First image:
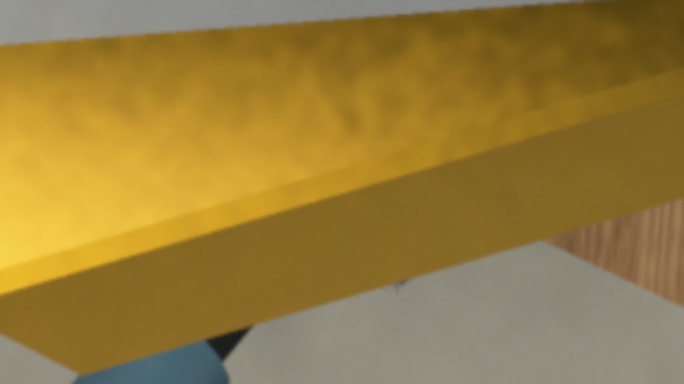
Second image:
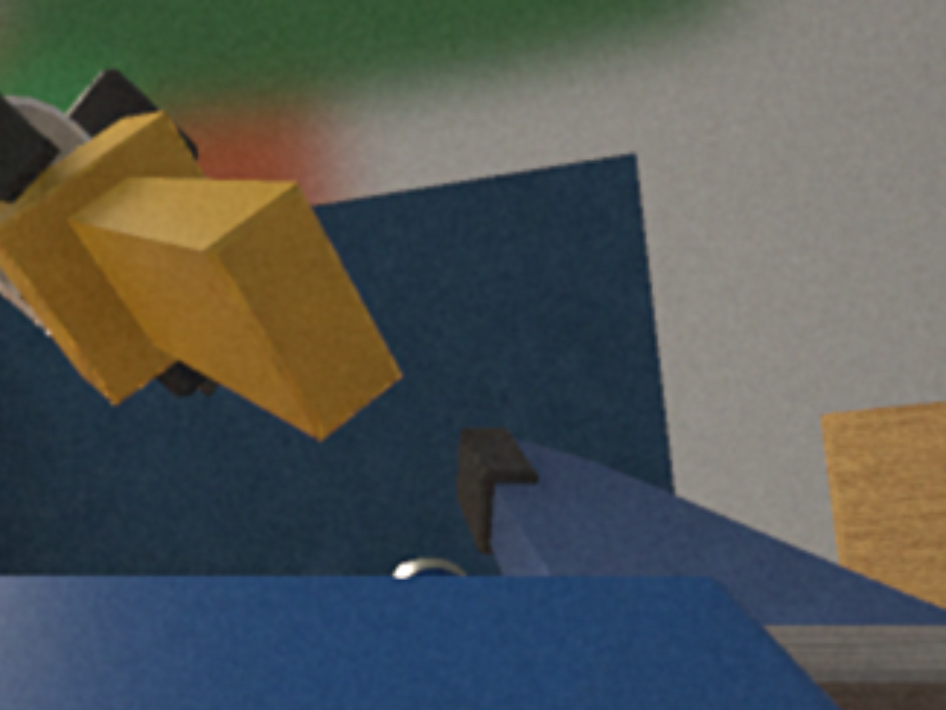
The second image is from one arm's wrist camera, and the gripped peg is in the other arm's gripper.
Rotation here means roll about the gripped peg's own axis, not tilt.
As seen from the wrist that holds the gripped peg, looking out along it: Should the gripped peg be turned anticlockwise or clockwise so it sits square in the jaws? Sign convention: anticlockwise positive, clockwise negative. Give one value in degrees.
-12
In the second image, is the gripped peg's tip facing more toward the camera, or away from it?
toward
